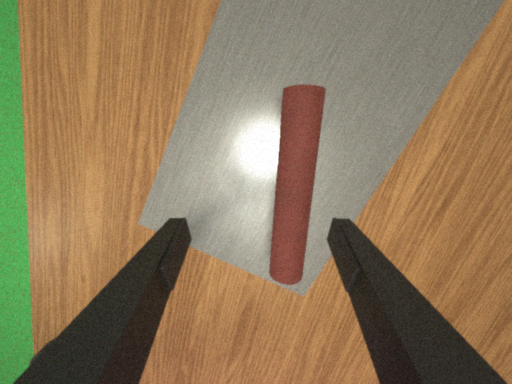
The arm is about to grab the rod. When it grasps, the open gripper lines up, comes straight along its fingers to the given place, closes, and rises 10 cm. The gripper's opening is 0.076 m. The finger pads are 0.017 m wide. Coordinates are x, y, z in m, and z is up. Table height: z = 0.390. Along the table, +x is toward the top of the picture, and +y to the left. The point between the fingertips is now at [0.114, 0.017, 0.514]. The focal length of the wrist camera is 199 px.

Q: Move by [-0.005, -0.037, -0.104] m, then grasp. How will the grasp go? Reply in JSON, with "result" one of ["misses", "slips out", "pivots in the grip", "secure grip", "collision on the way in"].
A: {"result": "secure grip"}
